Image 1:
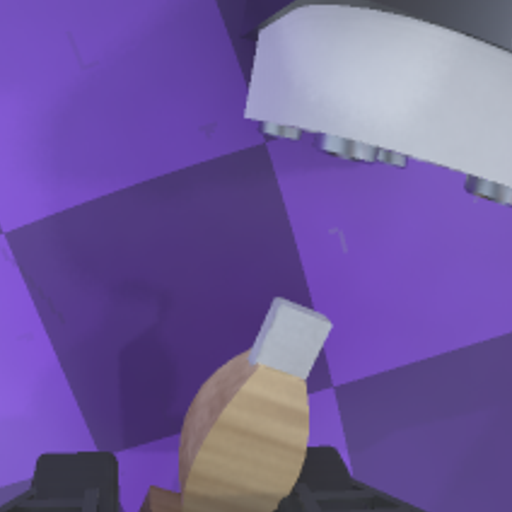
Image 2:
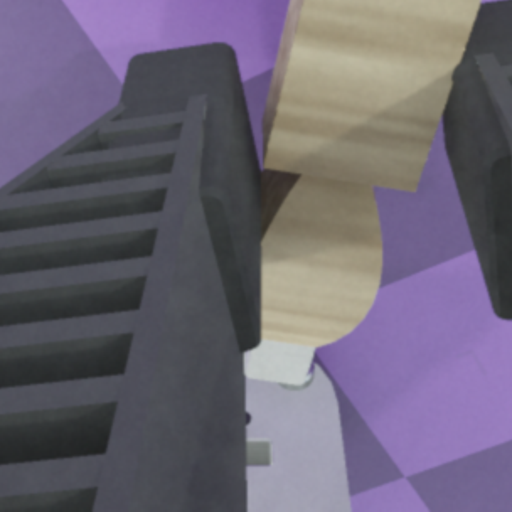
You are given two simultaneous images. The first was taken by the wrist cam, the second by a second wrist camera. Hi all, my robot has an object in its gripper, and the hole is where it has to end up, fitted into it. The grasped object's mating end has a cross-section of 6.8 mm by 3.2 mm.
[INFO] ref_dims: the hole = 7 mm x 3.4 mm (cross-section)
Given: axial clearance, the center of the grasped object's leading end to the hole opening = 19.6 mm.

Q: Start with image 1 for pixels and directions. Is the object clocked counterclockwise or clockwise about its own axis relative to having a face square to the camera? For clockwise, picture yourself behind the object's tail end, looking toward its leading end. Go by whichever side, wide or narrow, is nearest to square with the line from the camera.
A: Clockwise

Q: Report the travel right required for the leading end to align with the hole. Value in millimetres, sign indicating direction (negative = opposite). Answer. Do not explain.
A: 1.8

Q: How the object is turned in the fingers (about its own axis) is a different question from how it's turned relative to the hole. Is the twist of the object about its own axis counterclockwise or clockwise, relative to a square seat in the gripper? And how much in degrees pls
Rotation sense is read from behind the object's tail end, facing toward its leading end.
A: 0 degrees

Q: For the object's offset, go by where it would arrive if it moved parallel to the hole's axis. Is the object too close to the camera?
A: Yes.

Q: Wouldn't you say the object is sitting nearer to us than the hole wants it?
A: Yes

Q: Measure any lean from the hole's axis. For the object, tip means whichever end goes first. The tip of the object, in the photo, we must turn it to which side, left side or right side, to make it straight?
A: left
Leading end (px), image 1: (304, 310)
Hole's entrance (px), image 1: (359, 143)
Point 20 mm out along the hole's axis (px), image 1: (321, 306)
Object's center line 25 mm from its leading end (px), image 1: (219, 486)
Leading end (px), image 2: (274, 370)
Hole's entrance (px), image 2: (244, 452)
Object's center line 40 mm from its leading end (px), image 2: (361, 66)
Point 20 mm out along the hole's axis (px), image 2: (244, 337)
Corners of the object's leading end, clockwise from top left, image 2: (244, 354), (303, 363), (304, 386), (244, 377)
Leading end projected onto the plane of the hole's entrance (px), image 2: (271, 484)
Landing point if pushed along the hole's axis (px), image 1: (343, 139)

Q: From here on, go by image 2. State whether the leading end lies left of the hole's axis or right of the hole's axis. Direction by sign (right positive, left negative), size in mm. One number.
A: 3.4

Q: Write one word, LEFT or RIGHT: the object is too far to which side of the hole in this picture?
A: RIGHT
